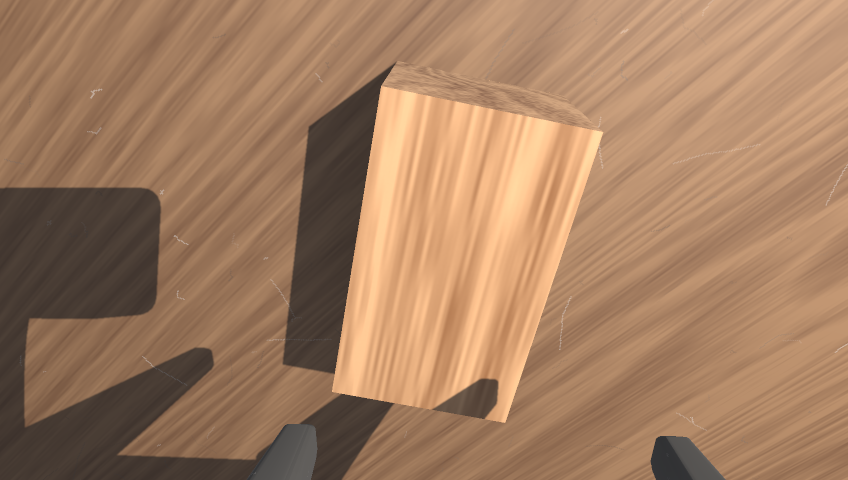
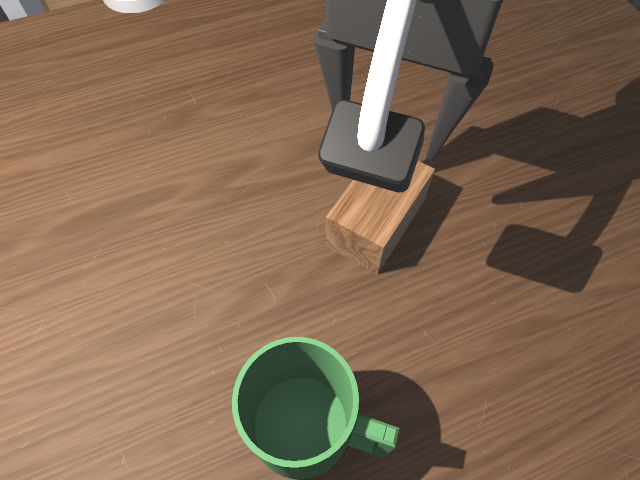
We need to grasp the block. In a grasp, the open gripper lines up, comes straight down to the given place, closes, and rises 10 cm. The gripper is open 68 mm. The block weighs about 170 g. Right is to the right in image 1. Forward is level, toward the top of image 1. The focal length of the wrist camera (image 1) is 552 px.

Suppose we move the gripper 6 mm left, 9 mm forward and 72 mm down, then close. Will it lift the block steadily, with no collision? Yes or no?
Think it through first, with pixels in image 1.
Open fingertips: (342, 247) and (558, 252)
Their height above the table: 33 mm
Way in: clear.
The fingers overlap it by 19 mm from their tips.
Width at the pads: 58 mm
Once gripped, the pads press on it about 10° from head-on.
Weight: about 170 g
Center of mass: (450, 239), 0 mm horizontally from the middle of where it's gripped
The pads can hold that.
Answer: Yes

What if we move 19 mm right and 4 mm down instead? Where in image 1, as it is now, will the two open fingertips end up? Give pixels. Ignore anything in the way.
(410, 425) and (739, 436)

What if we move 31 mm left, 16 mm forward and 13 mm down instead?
(178, 334) and (495, 343)
